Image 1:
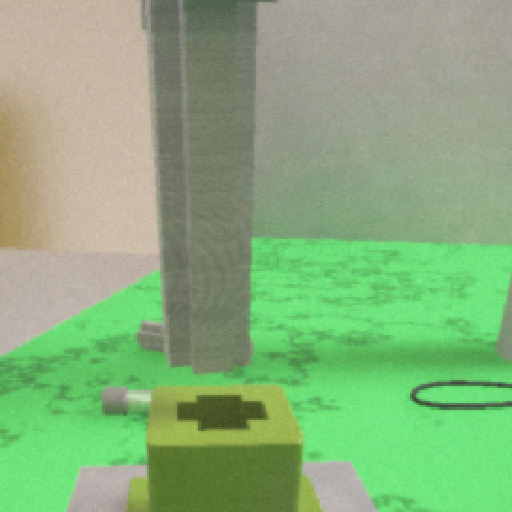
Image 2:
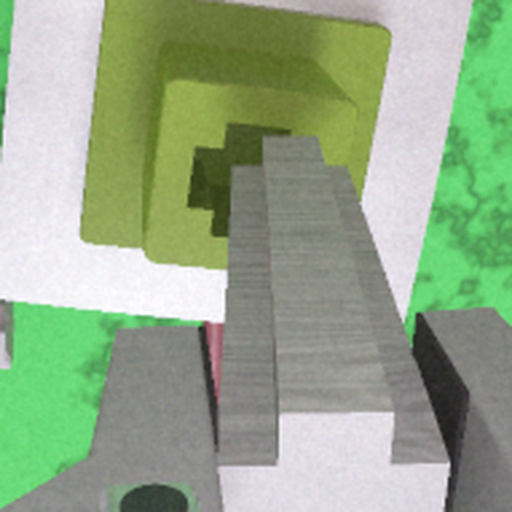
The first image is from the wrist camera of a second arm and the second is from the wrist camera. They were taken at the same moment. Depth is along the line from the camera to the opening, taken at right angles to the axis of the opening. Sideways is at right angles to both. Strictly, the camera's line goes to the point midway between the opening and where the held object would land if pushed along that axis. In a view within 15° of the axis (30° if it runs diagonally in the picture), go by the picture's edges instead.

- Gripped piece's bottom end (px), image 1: [206, 356]
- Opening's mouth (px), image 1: [221, 411]
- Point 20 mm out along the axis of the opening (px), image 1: [222, 333]
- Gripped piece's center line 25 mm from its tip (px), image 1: [204, 255]
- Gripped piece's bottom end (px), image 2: [289, 191]
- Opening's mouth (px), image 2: [250, 183]
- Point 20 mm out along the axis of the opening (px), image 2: [264, 223]
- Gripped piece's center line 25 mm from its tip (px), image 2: [296, 243]
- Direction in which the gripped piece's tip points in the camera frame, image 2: [0.06, -0.25, 0.97]
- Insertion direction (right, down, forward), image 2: [-0.06, -0.28, 0.96]
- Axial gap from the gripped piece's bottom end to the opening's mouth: 12.9 mm
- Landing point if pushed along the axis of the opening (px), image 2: [278, 167]
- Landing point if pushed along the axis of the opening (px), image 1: [206, 403]

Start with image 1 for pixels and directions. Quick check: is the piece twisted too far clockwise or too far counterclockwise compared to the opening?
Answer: counterclockwise

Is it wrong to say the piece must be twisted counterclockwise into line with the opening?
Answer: Yes

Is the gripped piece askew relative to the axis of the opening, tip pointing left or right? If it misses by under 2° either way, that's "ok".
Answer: ok

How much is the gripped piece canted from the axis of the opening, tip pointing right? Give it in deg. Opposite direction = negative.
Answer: +1

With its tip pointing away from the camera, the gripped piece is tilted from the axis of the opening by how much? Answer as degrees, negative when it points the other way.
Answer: +7

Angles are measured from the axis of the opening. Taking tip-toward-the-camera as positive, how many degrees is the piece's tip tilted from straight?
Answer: -7 degrees

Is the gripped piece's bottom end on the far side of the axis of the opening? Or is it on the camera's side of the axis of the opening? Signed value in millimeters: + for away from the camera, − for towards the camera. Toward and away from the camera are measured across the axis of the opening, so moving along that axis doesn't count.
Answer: +4.6

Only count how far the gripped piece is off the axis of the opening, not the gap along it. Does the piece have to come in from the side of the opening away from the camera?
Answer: Yes

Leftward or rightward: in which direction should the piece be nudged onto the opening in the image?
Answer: Rightward

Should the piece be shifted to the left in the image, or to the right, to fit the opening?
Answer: It should be shifted to the right.
